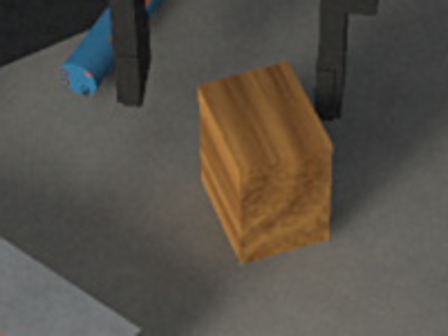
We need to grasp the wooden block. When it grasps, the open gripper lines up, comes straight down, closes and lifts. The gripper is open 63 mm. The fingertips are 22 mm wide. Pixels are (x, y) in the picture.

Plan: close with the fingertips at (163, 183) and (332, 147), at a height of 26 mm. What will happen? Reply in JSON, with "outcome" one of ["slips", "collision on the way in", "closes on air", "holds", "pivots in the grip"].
{"outcome": "holds"}
